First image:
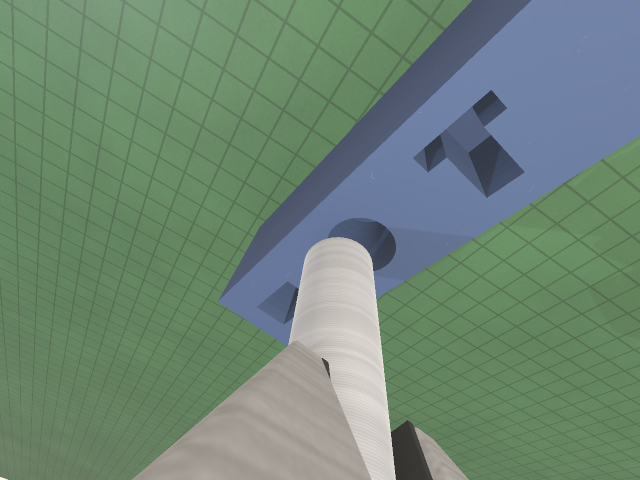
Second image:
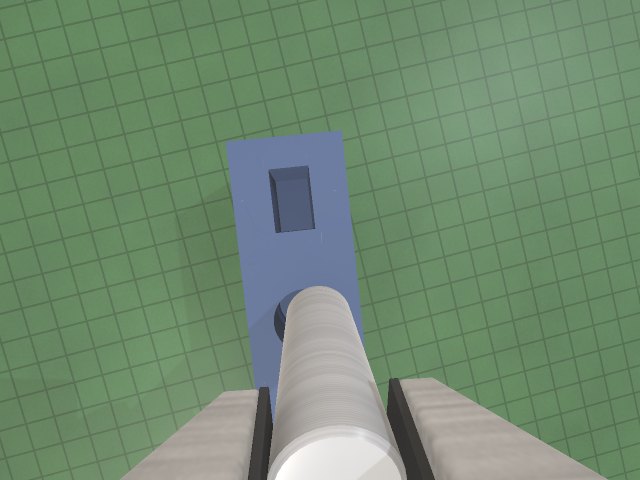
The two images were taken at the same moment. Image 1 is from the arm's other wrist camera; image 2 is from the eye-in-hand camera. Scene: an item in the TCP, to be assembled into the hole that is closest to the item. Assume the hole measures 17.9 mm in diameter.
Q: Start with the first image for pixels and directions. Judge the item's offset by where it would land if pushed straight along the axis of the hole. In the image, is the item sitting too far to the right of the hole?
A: No
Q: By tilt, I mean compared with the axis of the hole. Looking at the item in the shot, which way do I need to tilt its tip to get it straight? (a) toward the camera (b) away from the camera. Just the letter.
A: a
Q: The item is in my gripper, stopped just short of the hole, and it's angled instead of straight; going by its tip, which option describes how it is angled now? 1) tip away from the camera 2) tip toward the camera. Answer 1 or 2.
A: 1
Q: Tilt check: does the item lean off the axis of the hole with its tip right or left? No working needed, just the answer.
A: left
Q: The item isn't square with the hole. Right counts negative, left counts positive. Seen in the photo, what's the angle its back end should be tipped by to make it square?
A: 5.8°
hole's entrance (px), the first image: (360, 246)
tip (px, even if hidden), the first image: (338, 264)
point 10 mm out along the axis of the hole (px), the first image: (357, 272)
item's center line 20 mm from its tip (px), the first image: (335, 324)
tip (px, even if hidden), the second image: (318, 315)
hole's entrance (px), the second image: (305, 320)
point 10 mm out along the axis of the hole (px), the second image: (305, 331)
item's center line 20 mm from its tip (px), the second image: (322, 355)
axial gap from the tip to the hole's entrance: 7.9 mm
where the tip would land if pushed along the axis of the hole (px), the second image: (317, 308)
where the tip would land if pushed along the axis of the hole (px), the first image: (342, 244)
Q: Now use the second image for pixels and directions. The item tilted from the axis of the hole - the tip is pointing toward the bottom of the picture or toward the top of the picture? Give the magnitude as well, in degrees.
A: 8.8 degrees up
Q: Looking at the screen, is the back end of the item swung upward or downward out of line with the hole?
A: downward
